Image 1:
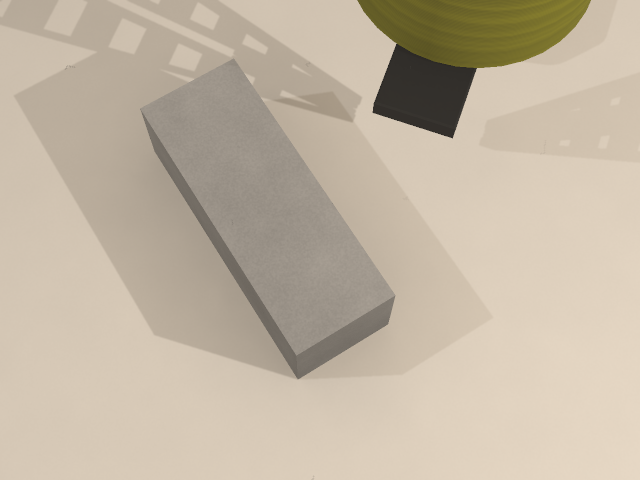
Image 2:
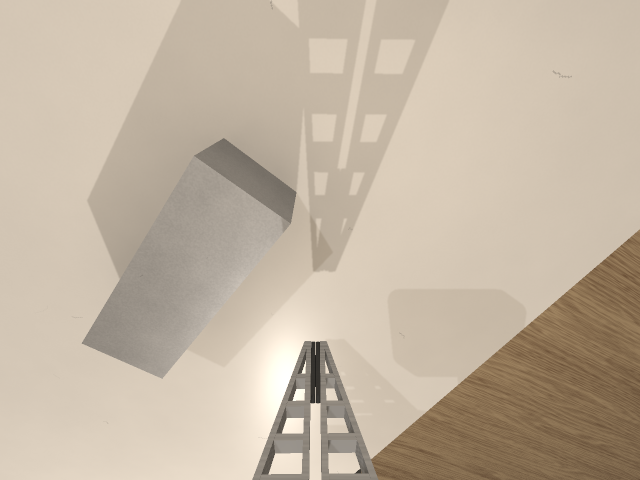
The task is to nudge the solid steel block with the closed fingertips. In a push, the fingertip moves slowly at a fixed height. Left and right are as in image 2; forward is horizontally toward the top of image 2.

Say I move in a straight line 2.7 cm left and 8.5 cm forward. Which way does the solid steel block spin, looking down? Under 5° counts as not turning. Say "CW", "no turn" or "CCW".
CCW
